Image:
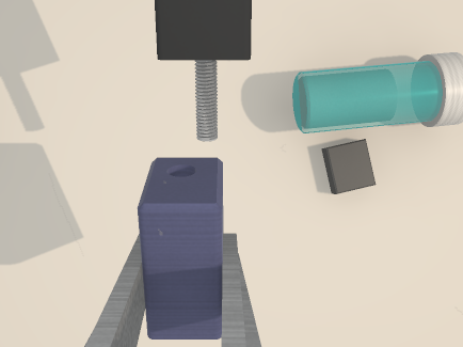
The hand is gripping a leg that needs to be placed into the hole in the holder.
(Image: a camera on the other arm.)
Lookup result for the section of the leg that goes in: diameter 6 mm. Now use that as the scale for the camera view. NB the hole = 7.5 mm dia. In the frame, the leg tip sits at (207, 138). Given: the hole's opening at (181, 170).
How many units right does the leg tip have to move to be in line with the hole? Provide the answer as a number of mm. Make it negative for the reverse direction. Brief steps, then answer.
Tip at (207, 138), hole at (181, 170)
Gap along the axis ≈ 3.9 mm
Pushed straight in, it lands at (207, 151)
Its miss has a component of 26.1 px right
Scale that way ≈ 3.74 px/mm
Offset = 26.1 / 3.74 = 7.0 mm
Final answer: -7.0
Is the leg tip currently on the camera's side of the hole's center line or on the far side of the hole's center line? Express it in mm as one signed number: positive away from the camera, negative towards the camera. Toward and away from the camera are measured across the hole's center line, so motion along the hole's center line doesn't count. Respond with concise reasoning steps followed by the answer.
Tip at (207, 138), hole at (181, 170)
Gap along the axis ≈ 3.9 mm
Pushed straight in, it lands at (207, 151)
Its miss has a component of 18.8 px away from the camera
Scale that way ≈ 1.48 px/mm
Offset = 18.8 / 1.48 = 12.7 mm
Final answer: +12.7
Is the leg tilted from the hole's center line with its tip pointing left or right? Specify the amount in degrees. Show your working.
Tip at (207, 138)
30 mm back along its center line: (205, 26)
If it were straight, that would be at (205, 26)
The difference has a component of 0.0 px left
At about 3.97 px/mm, that's 0.0 / 3.97 = 0.0 mm
Its back end leans asin(0.0 / 30) = 0° that way
Final answer: 0°
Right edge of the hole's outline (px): (196, 170)
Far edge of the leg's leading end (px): (206, 134)
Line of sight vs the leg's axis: 69°
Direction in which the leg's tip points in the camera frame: [0.00, 0.91, 0.42]
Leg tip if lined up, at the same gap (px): (181, 156)
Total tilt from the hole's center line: 0°
